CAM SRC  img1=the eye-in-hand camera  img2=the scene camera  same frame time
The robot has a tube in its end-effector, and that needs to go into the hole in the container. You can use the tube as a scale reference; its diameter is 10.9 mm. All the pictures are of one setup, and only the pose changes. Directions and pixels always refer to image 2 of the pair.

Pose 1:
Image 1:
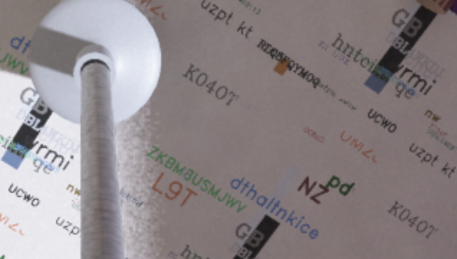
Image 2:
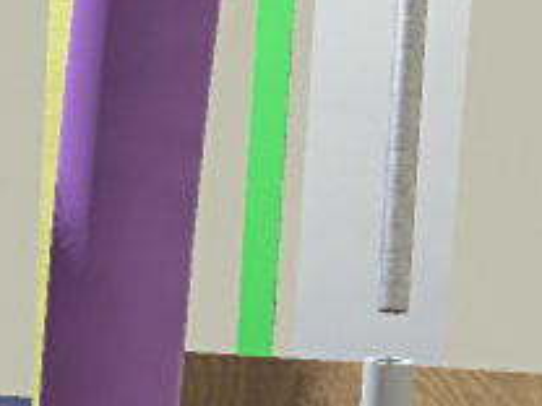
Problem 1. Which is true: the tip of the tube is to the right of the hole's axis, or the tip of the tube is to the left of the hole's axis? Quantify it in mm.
left, 0.3 mm
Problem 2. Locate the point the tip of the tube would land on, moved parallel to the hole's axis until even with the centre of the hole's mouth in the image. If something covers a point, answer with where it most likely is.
(388, 360)

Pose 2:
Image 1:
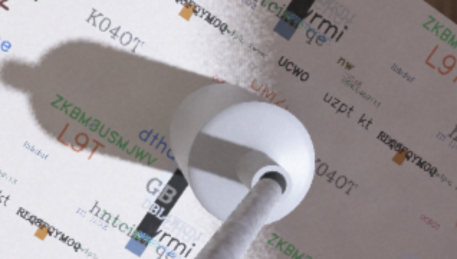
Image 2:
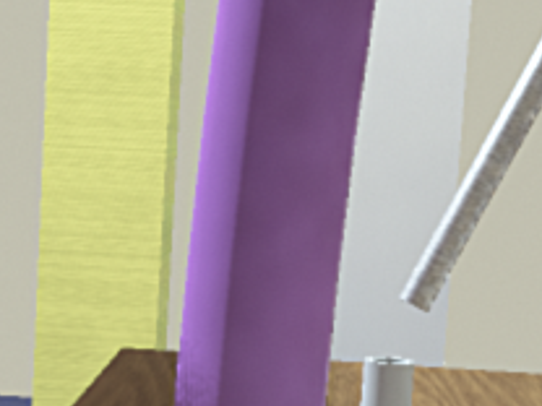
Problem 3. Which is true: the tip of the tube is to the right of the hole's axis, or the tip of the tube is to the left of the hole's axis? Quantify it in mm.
right, 6.6 mm
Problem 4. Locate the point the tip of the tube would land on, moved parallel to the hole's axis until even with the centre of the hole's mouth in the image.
(409, 362)

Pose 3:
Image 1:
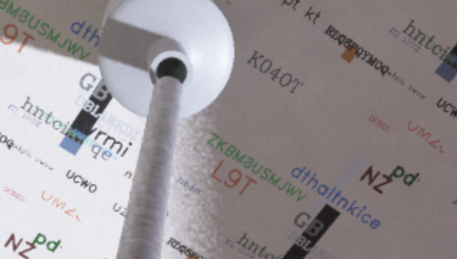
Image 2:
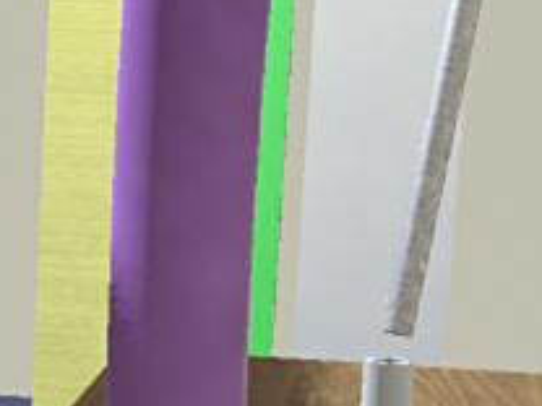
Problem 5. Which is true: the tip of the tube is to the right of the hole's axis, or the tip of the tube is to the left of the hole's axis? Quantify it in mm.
right, 1.8 mm
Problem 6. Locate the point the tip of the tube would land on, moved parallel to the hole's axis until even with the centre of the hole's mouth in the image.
(394, 359)
